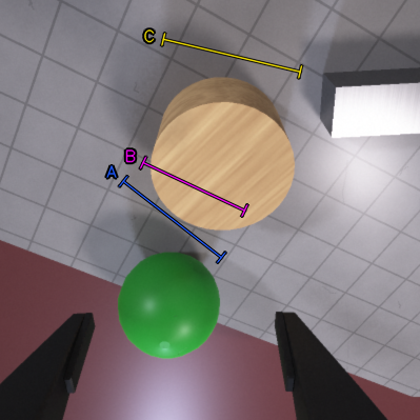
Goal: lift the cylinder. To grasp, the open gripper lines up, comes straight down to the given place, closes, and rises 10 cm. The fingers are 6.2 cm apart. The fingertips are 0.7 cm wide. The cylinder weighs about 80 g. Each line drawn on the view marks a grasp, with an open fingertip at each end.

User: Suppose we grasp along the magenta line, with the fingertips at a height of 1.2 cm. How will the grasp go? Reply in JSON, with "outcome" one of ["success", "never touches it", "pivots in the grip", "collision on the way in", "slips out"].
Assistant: {"outcome": "slips out"}
